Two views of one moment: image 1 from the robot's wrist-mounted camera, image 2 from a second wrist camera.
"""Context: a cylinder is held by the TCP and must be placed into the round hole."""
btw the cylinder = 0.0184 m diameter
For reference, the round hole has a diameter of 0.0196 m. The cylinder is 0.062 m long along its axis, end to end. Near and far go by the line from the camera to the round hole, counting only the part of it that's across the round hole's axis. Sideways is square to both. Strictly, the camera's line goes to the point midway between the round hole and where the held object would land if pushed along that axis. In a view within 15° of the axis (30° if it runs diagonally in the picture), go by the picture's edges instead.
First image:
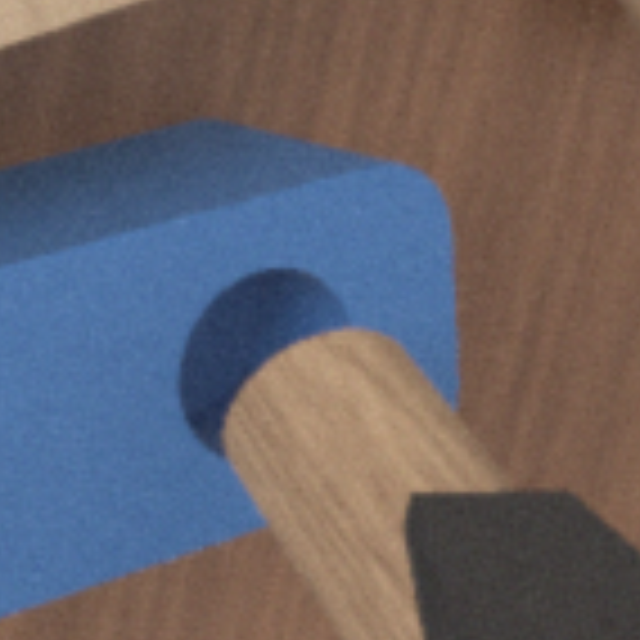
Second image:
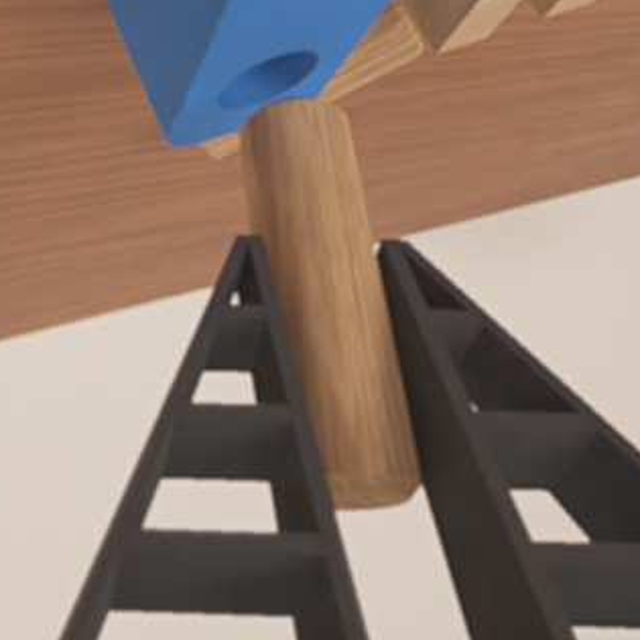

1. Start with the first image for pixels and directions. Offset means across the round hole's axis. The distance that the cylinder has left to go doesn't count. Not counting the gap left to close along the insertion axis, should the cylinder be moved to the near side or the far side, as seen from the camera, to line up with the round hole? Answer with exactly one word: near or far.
far
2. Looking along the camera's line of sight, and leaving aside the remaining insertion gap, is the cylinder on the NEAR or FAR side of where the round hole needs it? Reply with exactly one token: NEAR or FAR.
NEAR
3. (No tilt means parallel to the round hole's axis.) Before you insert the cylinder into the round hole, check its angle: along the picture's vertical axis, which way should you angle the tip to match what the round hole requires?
Down
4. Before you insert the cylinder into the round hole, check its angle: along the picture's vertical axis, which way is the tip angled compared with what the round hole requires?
Up
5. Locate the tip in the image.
[310, 398]
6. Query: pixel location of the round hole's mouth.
[267, 367]
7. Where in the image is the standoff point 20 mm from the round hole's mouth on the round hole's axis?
[399, 428]
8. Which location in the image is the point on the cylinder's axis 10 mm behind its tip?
[361, 470]
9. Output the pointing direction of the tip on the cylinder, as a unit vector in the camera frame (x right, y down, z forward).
[-0.26, -0.61, 0.74]
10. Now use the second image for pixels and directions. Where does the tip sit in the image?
[291, 121]
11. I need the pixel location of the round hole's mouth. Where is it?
[267, 81]
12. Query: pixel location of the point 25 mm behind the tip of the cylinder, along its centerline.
[311, 250]
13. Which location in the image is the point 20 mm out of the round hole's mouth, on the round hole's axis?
[316, 179]
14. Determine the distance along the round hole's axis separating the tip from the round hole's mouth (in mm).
9.2 mm
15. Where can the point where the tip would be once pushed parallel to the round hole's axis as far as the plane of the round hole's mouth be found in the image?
[269, 77]
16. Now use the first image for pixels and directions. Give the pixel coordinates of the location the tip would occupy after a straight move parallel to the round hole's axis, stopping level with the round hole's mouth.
[254, 372]
